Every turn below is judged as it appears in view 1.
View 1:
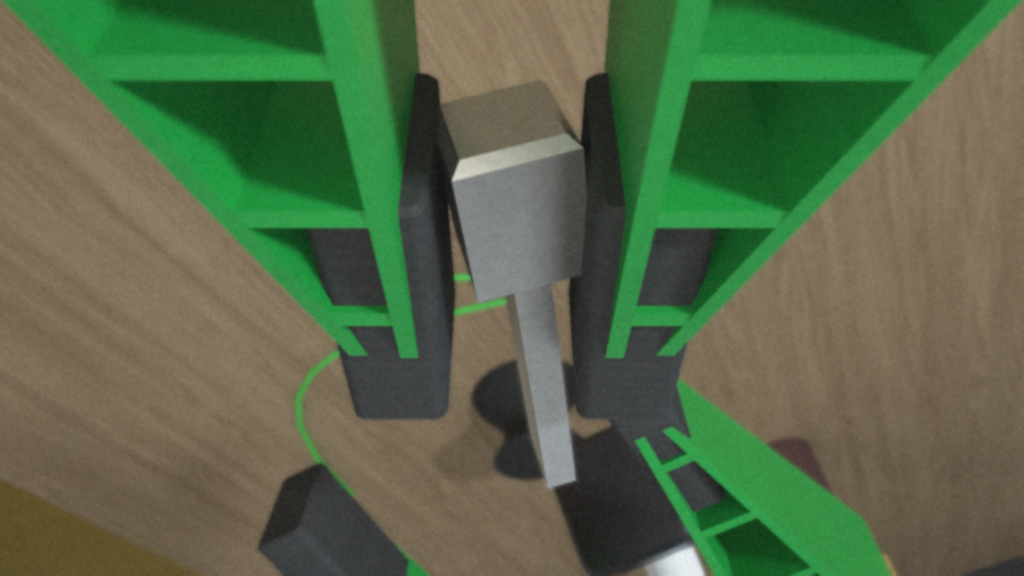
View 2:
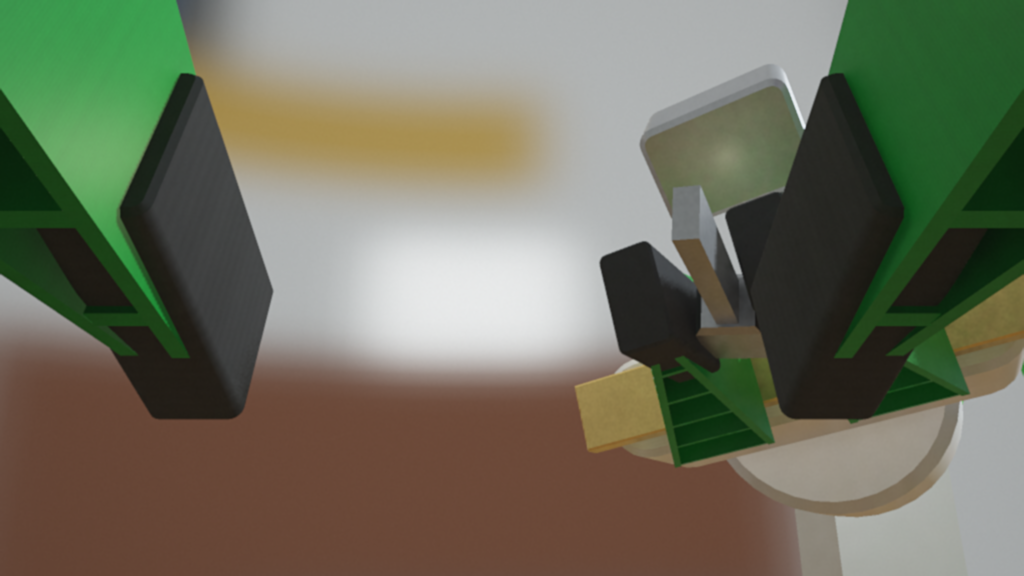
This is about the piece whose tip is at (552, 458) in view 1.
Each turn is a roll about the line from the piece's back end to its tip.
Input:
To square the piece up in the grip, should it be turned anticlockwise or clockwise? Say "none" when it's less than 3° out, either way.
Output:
clockwise
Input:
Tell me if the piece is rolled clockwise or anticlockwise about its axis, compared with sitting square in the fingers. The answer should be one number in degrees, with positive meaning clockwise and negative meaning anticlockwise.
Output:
-14
